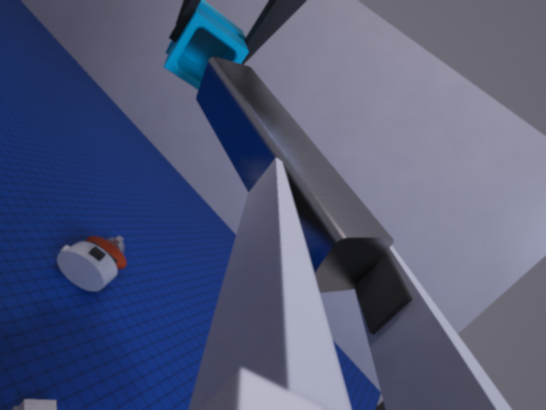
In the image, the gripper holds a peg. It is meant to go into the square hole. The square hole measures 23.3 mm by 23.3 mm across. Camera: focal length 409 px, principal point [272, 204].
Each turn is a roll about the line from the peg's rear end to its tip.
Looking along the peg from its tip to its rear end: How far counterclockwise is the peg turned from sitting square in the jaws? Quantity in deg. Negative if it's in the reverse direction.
-15
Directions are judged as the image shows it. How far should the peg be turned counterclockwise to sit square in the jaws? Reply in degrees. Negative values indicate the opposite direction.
-15
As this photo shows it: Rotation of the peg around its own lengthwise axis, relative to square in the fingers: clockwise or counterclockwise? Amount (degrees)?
counterclockwise, 15°
